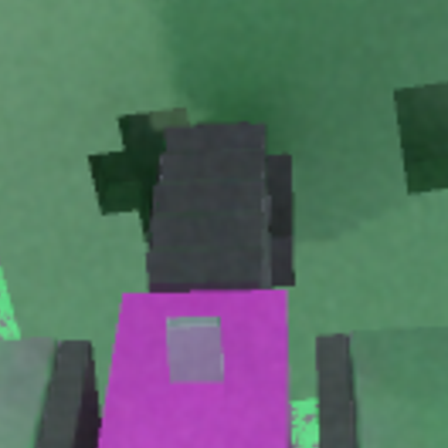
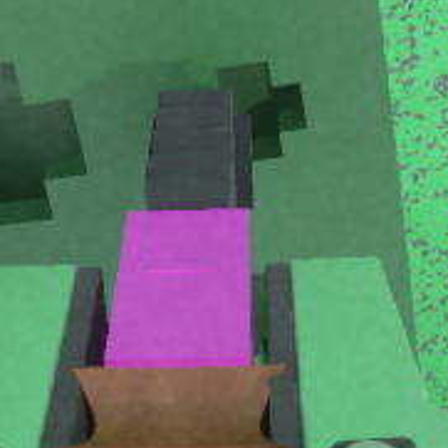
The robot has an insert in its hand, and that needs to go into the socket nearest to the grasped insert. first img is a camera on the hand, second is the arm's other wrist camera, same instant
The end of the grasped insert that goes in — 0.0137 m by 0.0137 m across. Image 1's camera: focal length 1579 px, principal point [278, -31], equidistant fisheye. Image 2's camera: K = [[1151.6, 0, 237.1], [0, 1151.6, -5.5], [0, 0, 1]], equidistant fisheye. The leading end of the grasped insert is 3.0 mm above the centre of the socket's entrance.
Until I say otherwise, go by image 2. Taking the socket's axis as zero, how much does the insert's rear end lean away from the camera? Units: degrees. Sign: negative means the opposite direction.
0
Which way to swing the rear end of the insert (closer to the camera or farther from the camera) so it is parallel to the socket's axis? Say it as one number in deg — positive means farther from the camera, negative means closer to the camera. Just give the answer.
0
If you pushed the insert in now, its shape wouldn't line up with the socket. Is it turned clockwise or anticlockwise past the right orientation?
It's turned clockwise past it.
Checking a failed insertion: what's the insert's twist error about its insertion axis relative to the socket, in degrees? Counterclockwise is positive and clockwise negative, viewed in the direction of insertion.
-7°
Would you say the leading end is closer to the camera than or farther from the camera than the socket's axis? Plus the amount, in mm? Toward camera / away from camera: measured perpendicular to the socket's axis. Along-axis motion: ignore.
farther, 2 mm
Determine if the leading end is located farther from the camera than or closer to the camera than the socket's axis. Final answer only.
farther
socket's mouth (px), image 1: [165, 176]
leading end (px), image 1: [226, 178]
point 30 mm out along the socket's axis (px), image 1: [144, 328]
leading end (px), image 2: [203, 131]
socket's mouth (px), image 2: [250, 113]
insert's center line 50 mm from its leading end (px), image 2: [191, 346]
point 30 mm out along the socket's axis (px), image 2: [252, 222]
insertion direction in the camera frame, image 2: [0.00, -0.34, 0.94]
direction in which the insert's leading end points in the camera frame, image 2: [0.00, -0.34, 0.94]
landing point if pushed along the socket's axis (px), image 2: [203, 122]
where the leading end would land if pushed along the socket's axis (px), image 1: [227, 165]
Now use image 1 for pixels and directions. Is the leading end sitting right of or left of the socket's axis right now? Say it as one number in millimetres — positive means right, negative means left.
6
